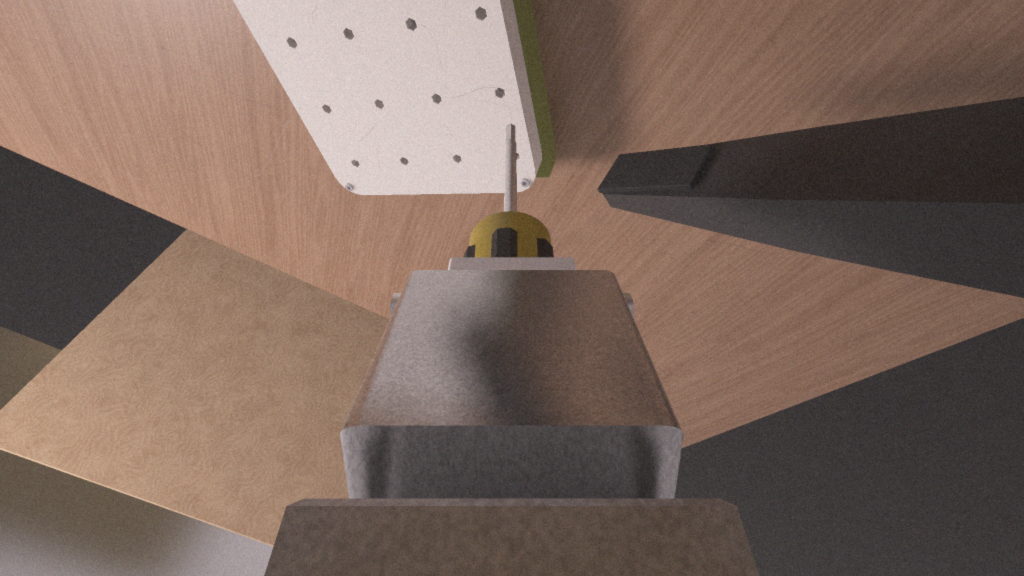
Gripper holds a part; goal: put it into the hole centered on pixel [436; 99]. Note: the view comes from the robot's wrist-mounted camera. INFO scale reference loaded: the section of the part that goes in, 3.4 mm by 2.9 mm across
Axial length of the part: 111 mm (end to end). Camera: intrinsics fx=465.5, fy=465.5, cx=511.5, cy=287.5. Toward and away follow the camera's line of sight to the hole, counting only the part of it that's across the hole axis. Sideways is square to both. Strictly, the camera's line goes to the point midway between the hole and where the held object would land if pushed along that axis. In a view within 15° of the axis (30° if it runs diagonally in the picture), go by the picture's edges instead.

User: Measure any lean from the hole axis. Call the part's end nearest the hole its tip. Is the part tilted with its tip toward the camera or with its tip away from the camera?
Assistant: It's tilted 11° with its tip away from the camera.

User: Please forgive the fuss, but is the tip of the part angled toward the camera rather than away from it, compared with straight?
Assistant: No

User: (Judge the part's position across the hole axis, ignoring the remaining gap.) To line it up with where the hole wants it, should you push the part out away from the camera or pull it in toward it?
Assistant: Push out

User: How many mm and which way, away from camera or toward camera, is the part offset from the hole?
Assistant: 28 mm toward the camera.

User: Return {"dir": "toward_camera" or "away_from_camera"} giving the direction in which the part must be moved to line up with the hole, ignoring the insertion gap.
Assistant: {"dir": "away_from_camera"}

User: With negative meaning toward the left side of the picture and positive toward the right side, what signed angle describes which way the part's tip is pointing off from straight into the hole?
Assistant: -10°

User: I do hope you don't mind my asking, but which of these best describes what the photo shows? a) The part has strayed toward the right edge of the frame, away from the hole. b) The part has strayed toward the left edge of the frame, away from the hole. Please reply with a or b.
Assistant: a
